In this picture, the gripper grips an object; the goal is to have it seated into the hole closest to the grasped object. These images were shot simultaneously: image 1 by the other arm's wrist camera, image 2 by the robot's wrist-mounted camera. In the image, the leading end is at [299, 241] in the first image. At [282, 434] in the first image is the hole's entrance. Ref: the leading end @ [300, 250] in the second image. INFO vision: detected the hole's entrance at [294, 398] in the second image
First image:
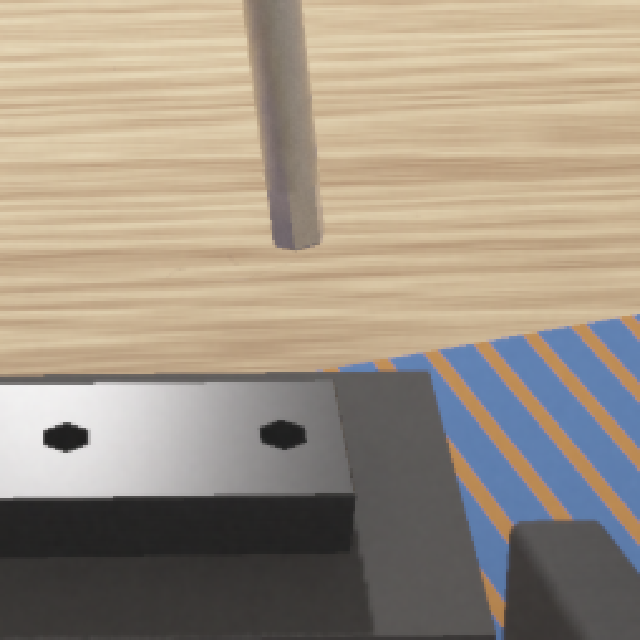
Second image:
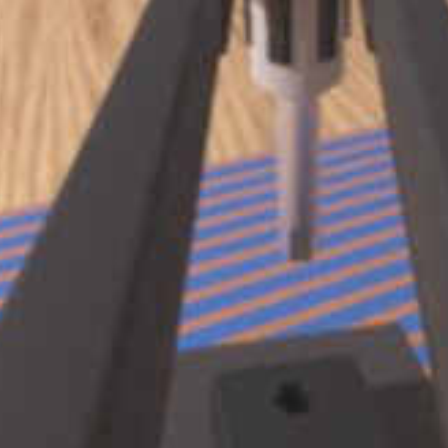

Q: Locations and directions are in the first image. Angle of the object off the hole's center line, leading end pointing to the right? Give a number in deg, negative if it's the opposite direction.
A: 10
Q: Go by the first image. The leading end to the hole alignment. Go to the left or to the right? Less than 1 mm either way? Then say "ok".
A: ok
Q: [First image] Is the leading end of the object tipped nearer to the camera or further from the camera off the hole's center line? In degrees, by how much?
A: nearer, 6°
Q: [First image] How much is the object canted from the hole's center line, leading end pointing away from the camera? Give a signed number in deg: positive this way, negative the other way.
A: -6
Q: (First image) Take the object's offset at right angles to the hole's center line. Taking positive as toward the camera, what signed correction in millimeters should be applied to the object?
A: +1.2 mm
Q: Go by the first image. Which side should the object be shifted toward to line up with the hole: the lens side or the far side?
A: the lens side
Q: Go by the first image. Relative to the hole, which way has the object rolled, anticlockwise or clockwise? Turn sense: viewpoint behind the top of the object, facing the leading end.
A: clockwise
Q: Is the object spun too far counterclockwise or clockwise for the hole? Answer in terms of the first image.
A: Clockwise
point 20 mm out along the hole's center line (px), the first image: [289, 336]
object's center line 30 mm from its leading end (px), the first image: [278, 56]
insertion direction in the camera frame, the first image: [0.00, 0.73, 0.68]
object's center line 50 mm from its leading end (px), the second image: [297, 50]
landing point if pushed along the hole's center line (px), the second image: [289, 397]
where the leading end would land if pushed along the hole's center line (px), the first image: [285, 431]
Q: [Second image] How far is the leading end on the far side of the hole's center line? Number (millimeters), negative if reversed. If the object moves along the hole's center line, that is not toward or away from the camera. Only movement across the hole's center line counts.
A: 0.2
